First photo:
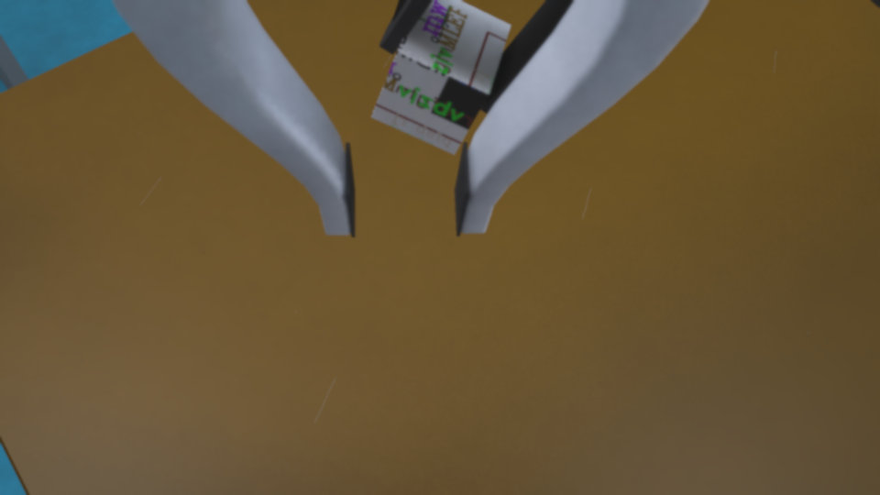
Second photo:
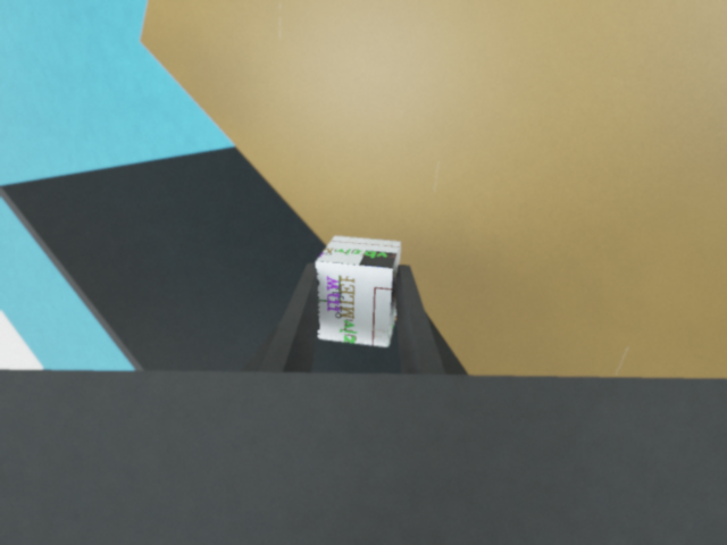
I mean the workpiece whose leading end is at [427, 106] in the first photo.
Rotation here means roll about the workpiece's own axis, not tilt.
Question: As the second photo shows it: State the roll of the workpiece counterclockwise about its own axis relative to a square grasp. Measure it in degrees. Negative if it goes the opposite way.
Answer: -10

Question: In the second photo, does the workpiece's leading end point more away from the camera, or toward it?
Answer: away

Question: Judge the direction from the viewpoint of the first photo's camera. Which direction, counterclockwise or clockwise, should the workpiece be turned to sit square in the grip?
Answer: clockwise
